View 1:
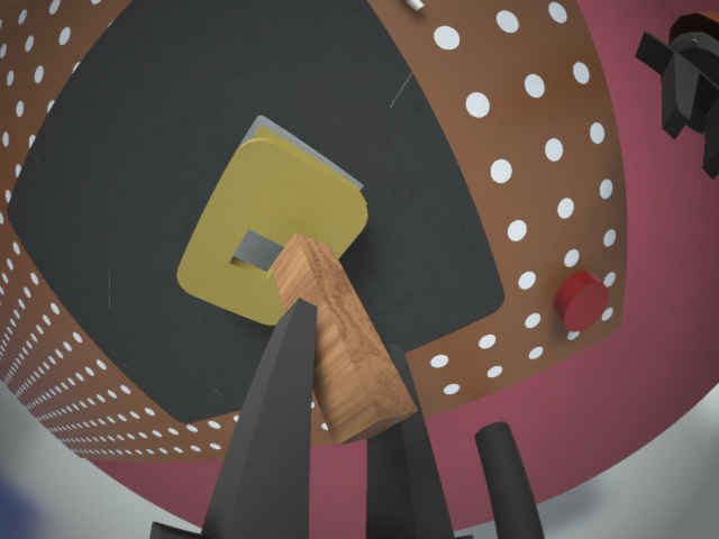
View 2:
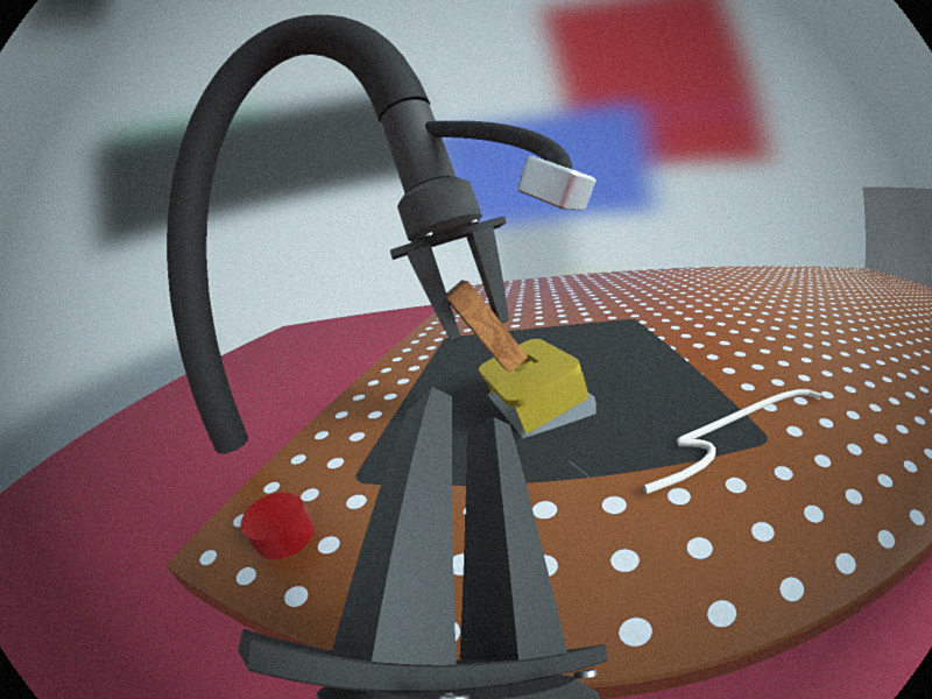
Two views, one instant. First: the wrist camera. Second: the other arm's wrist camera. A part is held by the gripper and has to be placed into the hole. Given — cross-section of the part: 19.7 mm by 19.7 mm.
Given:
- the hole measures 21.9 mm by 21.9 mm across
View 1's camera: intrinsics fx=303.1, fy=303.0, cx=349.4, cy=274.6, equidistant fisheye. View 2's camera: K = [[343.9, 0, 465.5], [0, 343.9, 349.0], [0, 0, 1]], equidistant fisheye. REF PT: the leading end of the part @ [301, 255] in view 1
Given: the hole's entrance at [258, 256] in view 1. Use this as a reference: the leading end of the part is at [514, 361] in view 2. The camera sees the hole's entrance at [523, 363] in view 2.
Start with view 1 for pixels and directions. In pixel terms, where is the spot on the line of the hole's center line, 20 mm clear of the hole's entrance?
[255, 281]
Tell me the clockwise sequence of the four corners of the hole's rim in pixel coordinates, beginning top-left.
[248, 229], [288, 249], [266, 280], [229, 262]
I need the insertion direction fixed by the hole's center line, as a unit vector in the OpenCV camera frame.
[-0.19, -0.60, 0.78]
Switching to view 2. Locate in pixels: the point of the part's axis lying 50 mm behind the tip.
[478, 316]
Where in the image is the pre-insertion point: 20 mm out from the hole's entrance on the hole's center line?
[516, 344]
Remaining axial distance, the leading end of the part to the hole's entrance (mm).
14.7 mm
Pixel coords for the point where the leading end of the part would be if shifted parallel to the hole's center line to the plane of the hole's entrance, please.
[519, 376]
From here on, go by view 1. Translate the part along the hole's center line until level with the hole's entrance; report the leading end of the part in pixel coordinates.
[299, 238]
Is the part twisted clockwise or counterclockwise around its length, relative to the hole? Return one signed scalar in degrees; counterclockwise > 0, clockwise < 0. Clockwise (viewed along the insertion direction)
0
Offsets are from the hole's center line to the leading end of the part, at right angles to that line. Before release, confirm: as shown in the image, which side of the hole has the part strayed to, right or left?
Right
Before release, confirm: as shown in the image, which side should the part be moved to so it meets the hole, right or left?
Left
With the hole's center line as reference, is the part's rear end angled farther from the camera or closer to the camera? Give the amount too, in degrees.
farther, 9 degrees
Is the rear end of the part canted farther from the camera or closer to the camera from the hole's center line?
farther
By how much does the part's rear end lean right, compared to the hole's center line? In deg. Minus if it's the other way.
13
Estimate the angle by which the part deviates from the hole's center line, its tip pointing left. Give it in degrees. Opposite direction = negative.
13
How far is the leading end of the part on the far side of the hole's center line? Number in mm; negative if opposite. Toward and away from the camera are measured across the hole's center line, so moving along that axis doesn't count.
-10.0
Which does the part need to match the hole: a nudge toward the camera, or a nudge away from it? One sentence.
It needs a nudge away from the camera.
